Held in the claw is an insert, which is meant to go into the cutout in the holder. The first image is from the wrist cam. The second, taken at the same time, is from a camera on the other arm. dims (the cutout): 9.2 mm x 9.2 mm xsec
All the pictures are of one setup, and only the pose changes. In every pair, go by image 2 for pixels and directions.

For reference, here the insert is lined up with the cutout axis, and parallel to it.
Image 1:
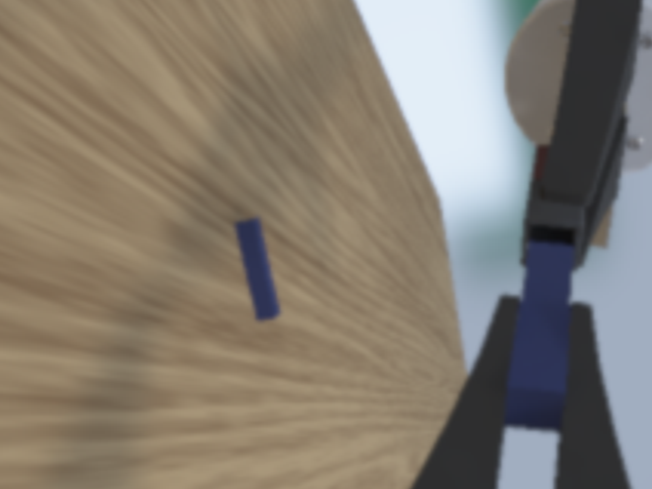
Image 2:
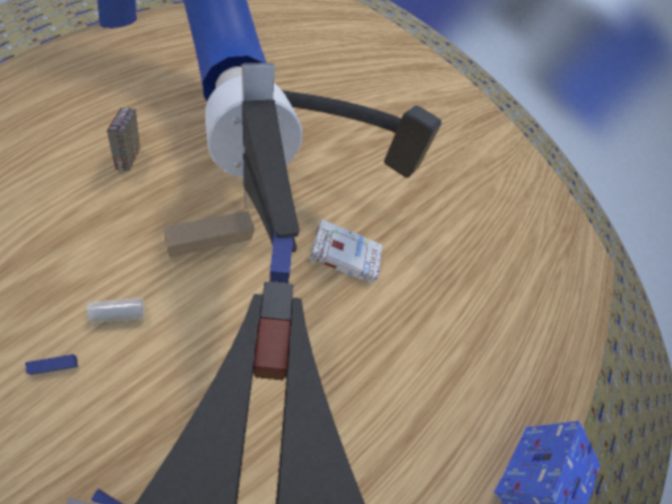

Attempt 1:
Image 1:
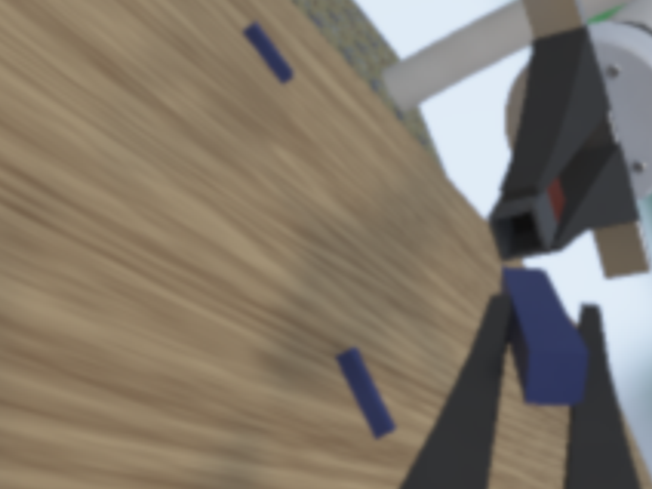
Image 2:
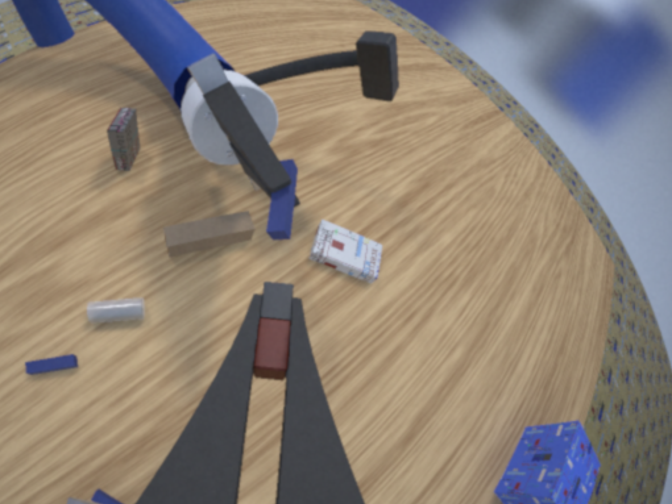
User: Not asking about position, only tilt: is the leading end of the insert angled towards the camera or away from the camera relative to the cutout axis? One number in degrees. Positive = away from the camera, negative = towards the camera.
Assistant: 17
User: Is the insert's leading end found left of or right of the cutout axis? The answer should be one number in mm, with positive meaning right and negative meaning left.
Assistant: -2.3
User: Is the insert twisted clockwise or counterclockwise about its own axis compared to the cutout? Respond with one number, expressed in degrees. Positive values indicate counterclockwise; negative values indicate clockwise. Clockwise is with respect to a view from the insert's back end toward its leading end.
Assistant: -22
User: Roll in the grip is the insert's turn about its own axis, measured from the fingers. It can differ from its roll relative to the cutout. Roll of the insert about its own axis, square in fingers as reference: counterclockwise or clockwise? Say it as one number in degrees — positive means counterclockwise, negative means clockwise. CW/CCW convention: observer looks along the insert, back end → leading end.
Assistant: 0

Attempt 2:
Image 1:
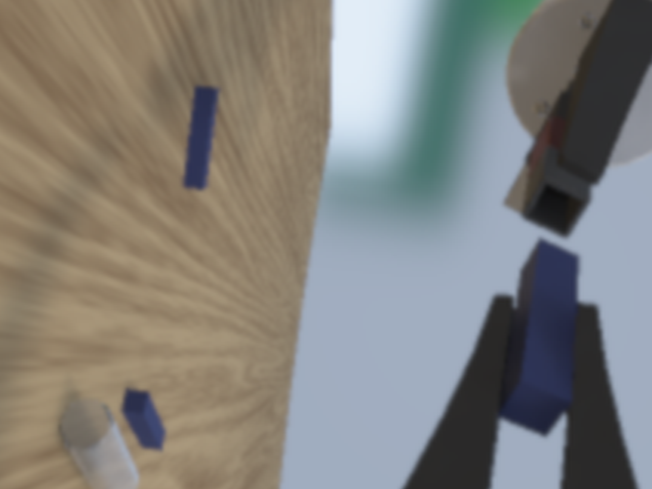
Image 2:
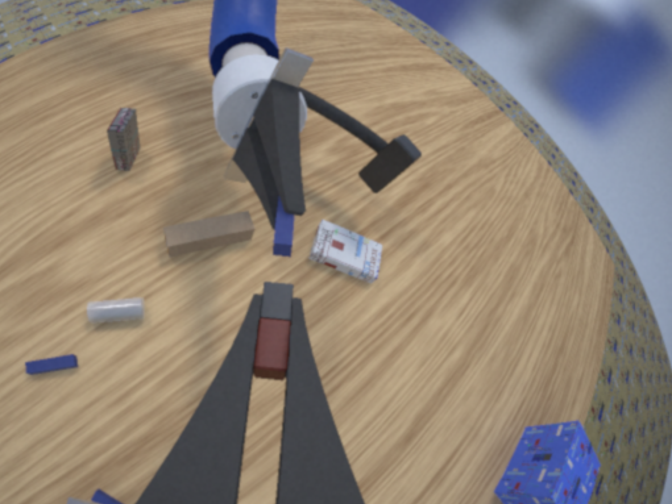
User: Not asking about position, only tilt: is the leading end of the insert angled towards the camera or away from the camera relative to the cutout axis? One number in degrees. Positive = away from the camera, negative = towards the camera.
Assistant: 0
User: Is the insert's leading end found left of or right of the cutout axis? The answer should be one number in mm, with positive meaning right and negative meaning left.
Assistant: 0.1
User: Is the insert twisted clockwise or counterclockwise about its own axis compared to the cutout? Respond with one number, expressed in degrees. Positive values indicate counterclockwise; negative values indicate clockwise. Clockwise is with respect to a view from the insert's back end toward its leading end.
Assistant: 0
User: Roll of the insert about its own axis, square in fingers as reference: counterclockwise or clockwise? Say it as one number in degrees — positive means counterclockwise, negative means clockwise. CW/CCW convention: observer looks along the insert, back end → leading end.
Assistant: -22

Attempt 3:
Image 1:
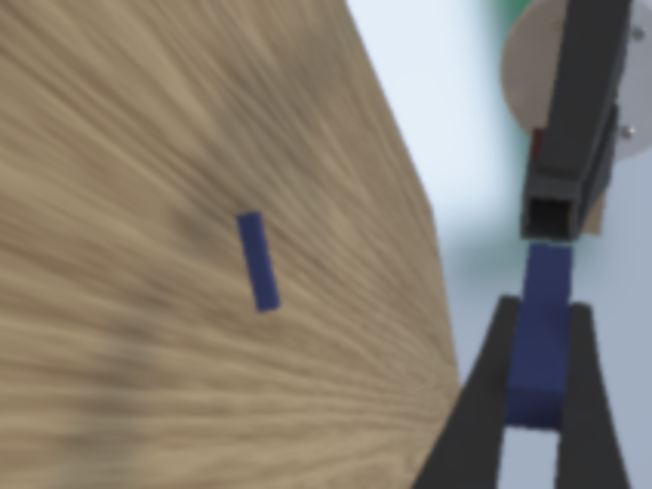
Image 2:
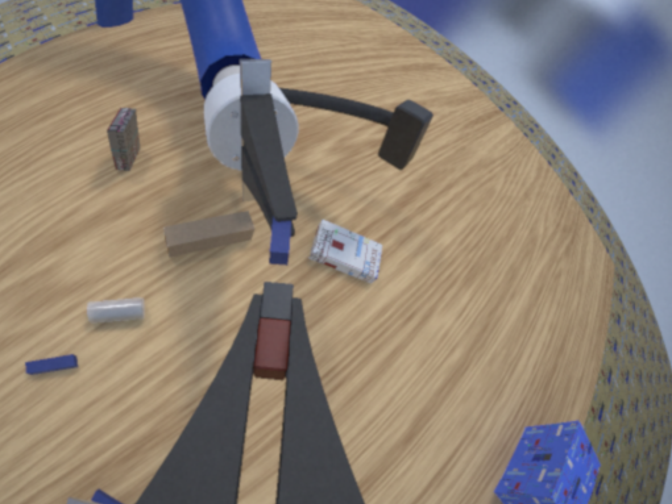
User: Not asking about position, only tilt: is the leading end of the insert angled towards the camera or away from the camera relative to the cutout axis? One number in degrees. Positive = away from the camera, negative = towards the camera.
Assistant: -1
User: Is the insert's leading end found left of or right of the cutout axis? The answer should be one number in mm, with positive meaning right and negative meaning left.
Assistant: -1.1
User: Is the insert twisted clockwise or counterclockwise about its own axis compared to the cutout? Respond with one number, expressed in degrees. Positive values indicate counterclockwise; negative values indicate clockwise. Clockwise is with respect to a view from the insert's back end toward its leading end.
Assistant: 0
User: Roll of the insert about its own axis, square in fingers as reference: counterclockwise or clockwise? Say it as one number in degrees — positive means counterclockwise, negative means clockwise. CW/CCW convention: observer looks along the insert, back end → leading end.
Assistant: 0

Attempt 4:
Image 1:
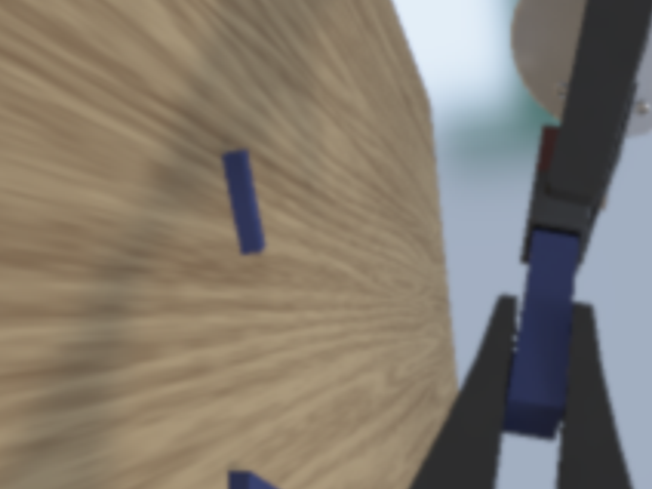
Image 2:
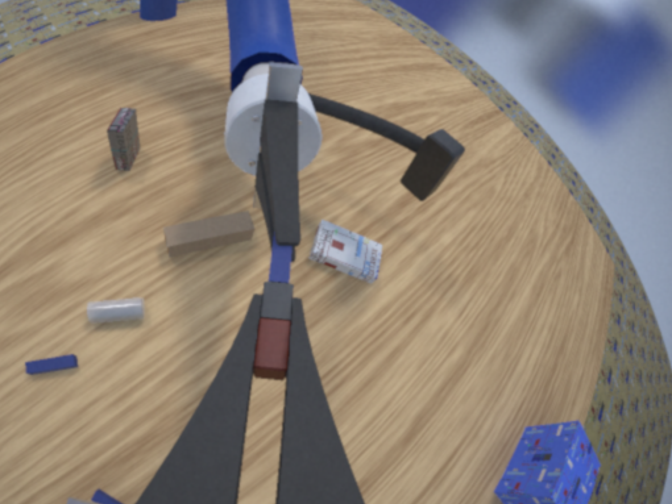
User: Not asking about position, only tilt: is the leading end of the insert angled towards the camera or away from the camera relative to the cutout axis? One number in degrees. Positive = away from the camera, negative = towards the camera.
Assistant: 0
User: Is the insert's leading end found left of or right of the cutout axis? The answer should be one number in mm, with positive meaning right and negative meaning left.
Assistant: -0.1
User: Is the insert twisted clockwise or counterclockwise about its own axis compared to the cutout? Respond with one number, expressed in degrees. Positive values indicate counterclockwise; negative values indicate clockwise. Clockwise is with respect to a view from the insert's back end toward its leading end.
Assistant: 0
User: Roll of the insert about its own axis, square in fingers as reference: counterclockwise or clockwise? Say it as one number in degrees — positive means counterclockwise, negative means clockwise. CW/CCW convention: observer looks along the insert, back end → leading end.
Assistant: -5
